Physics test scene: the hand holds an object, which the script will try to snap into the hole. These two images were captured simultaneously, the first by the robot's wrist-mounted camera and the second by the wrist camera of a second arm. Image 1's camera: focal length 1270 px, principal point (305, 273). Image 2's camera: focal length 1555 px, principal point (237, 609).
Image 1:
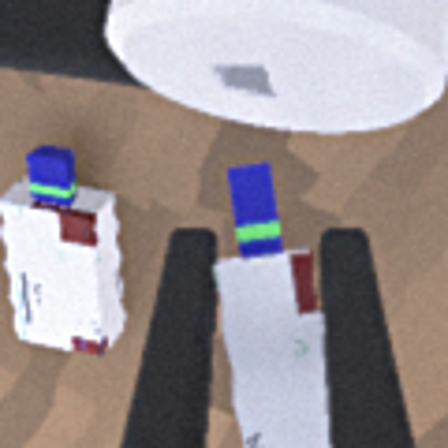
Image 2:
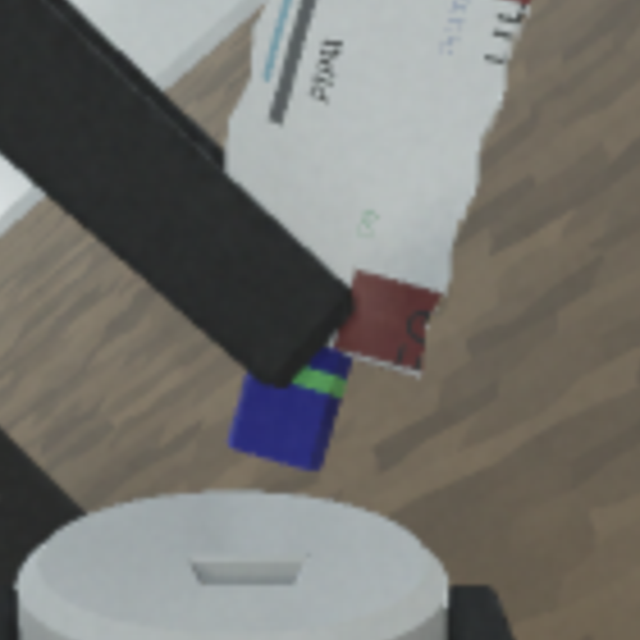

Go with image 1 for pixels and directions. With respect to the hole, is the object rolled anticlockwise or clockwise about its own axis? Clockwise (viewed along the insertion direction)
Clockwise
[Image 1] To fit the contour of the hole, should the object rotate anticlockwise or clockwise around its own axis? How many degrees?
8° anticlockwise
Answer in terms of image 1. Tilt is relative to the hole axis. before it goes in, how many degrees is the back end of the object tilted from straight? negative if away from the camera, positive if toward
-13°
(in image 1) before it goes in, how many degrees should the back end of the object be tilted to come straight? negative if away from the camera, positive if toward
+13°
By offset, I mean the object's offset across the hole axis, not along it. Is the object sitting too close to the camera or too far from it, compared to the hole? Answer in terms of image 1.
Too far
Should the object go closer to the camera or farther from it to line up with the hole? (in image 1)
Closer
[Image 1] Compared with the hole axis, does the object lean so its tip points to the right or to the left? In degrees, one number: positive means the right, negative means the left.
-18
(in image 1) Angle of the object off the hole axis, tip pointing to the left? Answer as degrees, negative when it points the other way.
18
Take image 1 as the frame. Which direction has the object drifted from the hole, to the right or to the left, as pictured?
It has drifted to the right.
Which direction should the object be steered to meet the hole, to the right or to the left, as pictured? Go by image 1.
It should be steered to the left.
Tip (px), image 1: (248, 166)
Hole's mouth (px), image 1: (243, 80)
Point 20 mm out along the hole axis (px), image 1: (221, 213)
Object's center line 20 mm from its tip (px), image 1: (269, 303)
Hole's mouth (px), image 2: (248, 570)
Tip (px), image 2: (270, 459)
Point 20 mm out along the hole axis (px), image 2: (249, 393)
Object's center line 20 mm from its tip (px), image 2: (321, 278)
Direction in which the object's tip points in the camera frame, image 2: [-0.27, 0.95, 0.13]
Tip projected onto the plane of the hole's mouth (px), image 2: (270, 562)
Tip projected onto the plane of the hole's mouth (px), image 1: (260, 88)
